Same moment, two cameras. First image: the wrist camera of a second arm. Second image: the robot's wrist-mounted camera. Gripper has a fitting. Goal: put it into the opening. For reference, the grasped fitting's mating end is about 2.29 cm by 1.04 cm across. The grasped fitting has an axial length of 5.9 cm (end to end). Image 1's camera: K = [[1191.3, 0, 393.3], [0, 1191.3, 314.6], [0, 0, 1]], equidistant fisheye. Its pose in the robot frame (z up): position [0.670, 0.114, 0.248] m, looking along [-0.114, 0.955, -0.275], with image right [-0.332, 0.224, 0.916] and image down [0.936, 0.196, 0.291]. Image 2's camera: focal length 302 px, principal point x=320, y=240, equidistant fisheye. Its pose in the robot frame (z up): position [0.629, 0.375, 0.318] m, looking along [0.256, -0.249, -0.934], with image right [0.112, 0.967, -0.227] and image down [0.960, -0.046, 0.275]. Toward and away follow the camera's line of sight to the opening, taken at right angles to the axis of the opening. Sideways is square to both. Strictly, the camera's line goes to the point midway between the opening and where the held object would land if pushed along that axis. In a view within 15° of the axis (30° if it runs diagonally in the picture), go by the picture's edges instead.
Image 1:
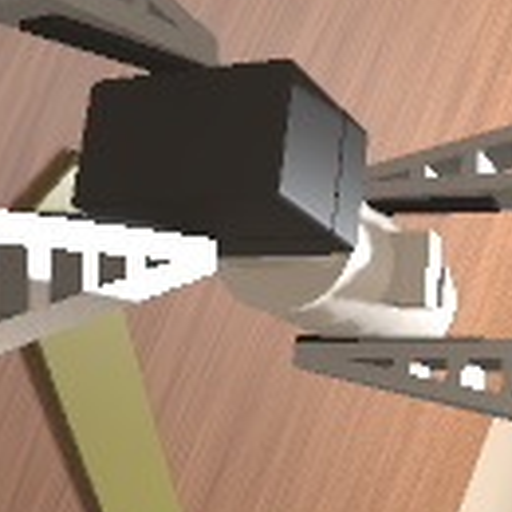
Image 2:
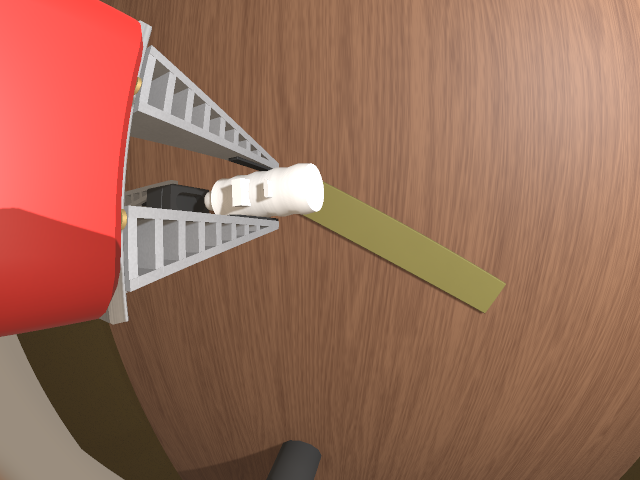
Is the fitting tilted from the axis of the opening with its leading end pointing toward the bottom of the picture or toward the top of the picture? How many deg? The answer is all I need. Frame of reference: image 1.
2° down
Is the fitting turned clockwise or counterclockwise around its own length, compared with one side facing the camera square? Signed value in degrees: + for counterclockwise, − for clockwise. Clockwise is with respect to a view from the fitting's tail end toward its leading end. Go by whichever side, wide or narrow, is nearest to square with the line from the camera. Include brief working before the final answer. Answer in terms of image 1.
Across its leading end, its midline runs from x=258, y=258 to x=266, y=196
Square to the camera, that would run from x=247, y=255 to x=278, y=199
So it's rolled about 25° clockwise
Answer: -25
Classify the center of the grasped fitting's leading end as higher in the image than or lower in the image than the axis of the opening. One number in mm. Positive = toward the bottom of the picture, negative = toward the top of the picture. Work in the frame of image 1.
3.9
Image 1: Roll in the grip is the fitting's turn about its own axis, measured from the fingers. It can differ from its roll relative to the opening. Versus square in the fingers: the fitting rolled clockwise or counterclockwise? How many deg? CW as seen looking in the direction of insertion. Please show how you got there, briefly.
Across its leading end, its midline runs from x=258, y=258 to x=266, y=196
Square in the fingers, that would run from x=259, y=258 to x=265, y=196
So it's rolled about 2° counterclockwise
Answer: 2° counterclockwise
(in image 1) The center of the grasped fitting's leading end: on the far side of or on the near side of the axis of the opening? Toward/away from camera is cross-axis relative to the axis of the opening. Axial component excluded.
far side
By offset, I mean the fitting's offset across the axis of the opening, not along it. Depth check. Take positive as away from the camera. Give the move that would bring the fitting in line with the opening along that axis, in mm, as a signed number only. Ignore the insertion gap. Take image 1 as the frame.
-6.3
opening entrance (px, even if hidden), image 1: x=263, y=195
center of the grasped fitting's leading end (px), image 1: x=262, y=227
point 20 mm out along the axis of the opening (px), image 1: x=322, y=237
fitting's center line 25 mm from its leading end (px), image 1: x=329, y=264
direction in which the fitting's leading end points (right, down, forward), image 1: [-0.36, -0.19, -0.91]
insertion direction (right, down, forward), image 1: [-0.36, -0.24, -0.90]
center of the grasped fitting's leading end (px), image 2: x=217, y=201
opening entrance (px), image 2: x=191, y=202
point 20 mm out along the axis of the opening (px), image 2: x=216, y=199
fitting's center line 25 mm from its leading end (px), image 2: x=254, y=196
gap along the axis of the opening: 14.1 mm
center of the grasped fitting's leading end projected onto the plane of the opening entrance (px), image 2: x=200, y=203
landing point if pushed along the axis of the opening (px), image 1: x=218, y=197
